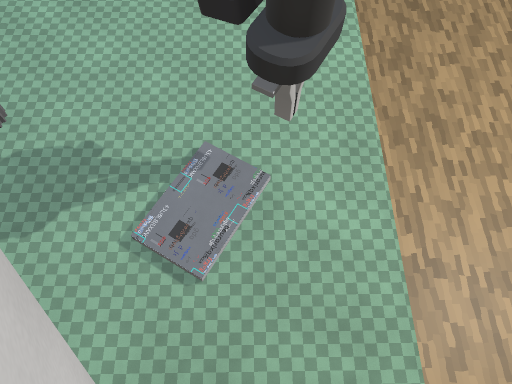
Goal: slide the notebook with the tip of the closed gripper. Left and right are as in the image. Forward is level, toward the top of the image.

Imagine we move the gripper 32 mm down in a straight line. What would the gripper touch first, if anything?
Nothing
